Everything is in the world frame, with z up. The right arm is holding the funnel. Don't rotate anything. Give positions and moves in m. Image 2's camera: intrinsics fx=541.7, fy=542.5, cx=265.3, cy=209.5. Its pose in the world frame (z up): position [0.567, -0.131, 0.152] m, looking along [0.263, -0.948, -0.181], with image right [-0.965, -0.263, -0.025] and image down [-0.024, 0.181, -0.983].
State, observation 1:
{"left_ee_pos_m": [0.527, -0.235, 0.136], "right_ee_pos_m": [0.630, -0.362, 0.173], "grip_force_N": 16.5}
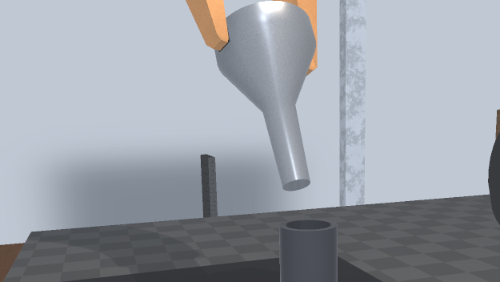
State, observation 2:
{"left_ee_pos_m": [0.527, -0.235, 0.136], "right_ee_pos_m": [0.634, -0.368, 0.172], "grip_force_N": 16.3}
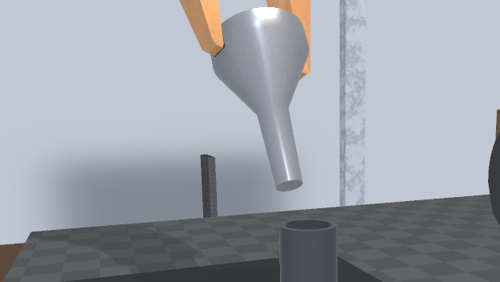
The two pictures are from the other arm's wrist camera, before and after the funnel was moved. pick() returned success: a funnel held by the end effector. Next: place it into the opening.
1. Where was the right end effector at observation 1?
[0.630, -0.362, 0.173]

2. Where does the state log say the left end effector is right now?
[0.527, -0.235, 0.136]

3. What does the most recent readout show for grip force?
16.3 N

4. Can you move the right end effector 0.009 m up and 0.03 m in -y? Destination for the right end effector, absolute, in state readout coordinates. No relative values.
[0.634, -0.398, 0.181]
